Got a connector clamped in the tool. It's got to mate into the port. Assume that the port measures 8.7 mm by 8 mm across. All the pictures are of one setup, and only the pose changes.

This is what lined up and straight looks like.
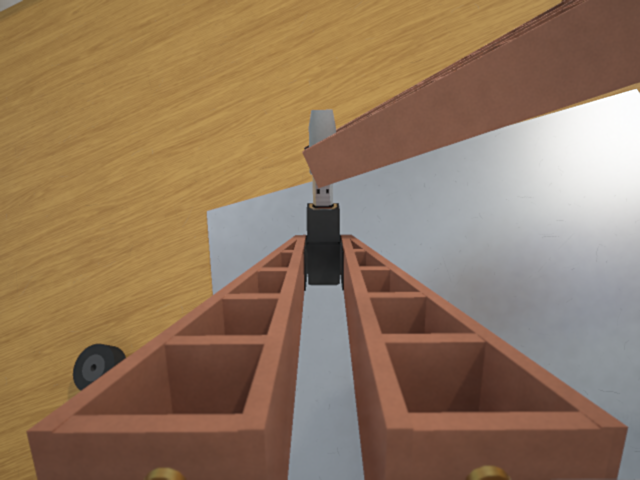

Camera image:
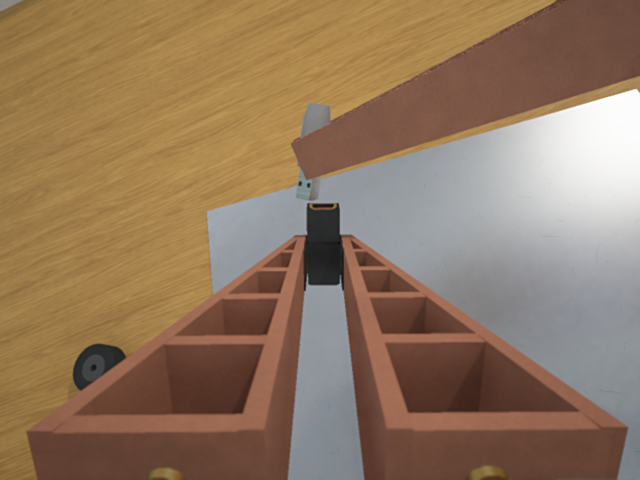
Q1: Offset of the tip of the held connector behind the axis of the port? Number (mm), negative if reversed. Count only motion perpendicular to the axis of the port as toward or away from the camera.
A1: 0.2
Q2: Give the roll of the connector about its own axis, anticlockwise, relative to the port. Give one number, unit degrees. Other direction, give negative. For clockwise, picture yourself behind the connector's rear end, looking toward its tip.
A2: -20
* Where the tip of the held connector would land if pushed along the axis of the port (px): (305, 206)
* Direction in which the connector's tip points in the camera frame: [-0.15, 0.96, 0.23]

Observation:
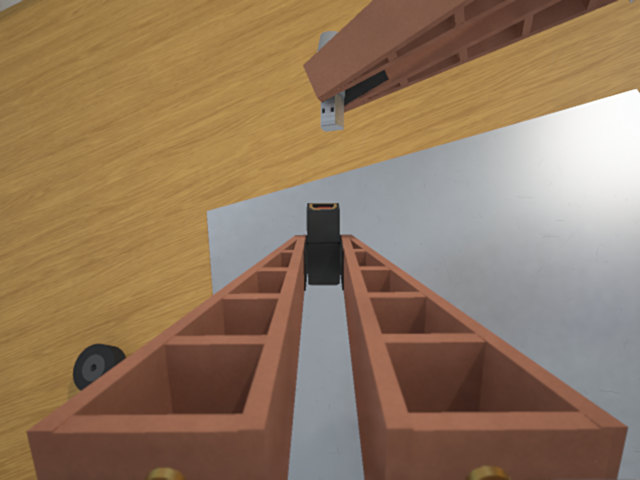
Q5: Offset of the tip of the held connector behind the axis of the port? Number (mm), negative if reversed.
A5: 2.6
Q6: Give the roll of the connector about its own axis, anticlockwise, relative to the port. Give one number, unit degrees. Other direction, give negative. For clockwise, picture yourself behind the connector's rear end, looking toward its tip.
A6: -20
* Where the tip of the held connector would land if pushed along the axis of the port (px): (331, 204)
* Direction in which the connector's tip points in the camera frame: [0.00, 1.00, -0.04]

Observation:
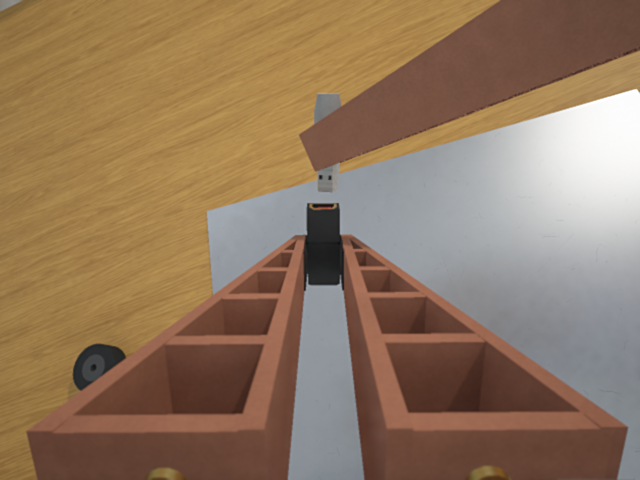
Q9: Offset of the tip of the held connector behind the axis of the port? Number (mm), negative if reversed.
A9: 0.0
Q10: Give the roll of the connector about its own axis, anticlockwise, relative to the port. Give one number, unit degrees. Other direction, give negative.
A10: -12
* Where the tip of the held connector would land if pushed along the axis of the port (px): (327, 206)
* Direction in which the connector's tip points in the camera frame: [-0.01, 0.93, 0.36]

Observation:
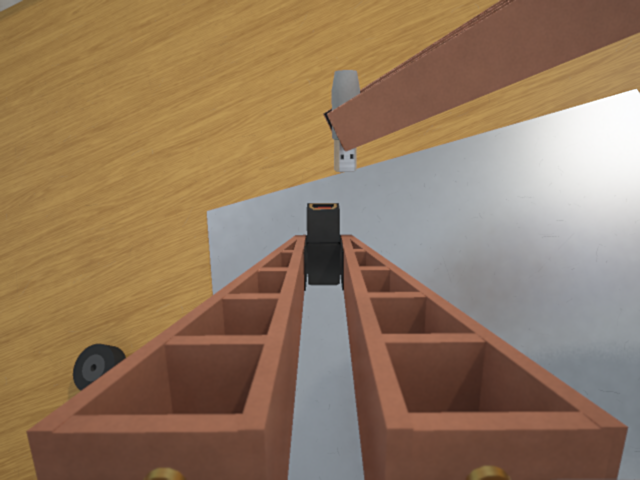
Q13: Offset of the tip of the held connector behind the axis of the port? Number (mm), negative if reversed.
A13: -1.6
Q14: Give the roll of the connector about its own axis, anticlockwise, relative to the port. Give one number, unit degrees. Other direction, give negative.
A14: 5
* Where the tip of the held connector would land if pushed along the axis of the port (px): (345, 207)
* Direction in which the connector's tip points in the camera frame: [0.01, 0.97, 0.26]

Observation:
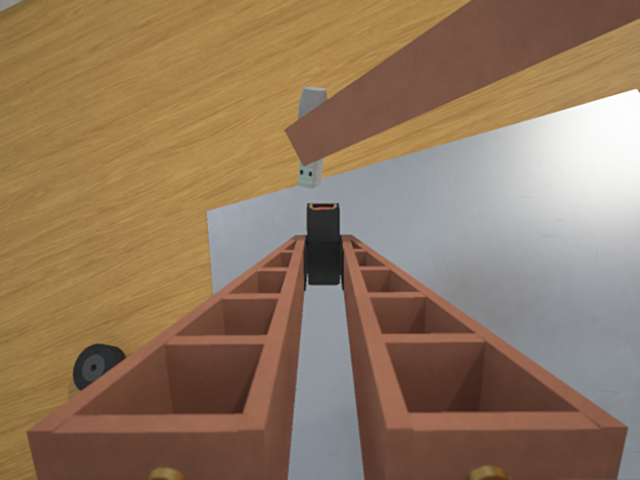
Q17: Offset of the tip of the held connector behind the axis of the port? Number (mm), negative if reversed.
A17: 0.0
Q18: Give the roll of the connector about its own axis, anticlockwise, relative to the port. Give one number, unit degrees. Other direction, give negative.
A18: -19
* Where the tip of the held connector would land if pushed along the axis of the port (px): (309, 206)
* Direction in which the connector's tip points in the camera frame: [-0.07, 0.89, 0.44]

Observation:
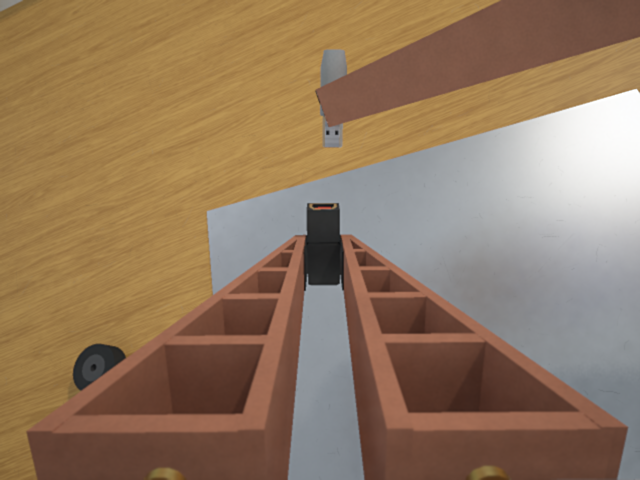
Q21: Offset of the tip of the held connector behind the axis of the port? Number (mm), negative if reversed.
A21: 10.3
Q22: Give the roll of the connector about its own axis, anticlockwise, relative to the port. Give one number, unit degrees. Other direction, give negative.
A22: -3
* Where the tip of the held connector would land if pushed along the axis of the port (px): (332, 200)
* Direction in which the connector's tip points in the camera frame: [-0.01, 0.95, 0.30]

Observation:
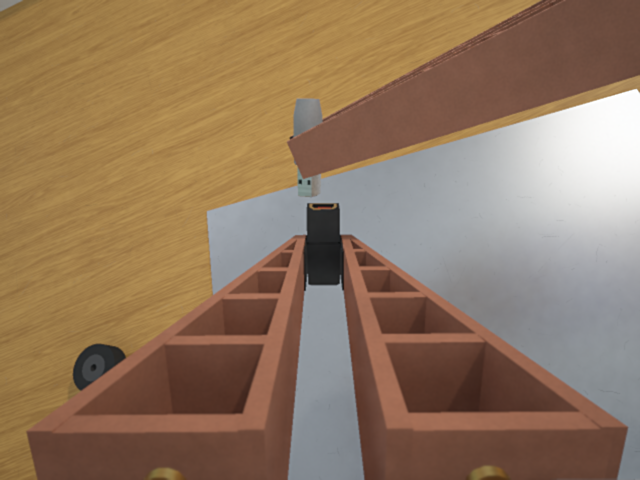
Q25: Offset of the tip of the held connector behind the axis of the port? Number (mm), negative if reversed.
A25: -0.9
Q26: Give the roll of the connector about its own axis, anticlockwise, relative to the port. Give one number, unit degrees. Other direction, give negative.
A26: -19
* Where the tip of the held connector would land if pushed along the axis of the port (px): (308, 207)
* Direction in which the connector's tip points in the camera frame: [-0.01, 0.94, 0.33]
